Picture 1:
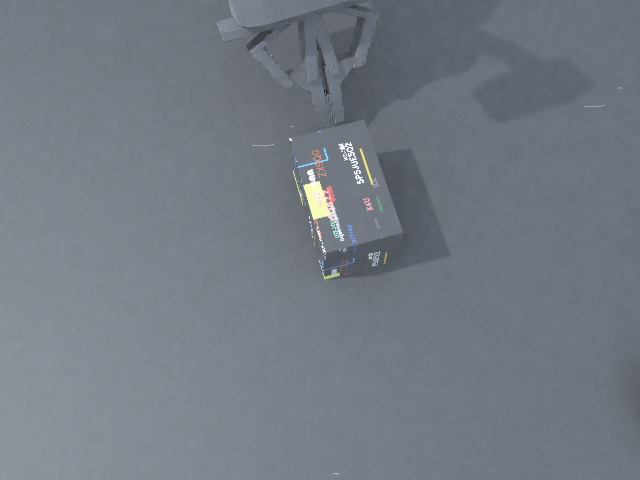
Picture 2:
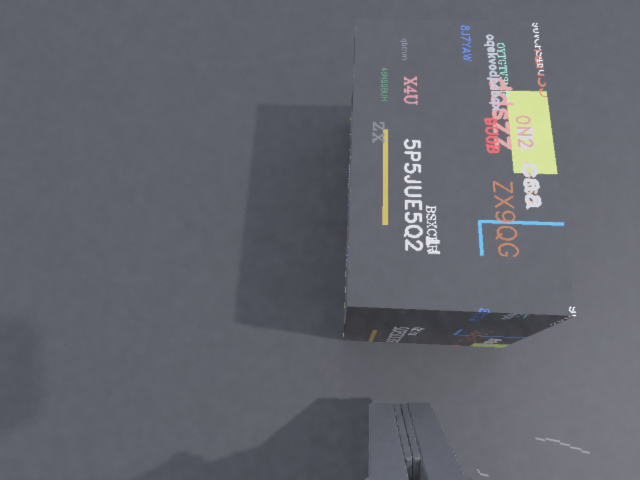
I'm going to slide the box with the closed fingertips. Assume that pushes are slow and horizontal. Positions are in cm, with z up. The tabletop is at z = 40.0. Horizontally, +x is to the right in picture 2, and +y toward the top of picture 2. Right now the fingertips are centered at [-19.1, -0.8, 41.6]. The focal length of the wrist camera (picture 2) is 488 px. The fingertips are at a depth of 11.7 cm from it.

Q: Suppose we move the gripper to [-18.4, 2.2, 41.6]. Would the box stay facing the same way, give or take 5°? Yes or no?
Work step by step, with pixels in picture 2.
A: The push goes from [399, 421] to [416, 297].
In picture 2, it goes mostly up.
The center of mass is at [433, 192]. Projected to the push's height, it's at [429, 202].
The push's line passes through the center of mass.
Pushing up, through the center of mass, slides it with almost no turn.
Answer: Yes
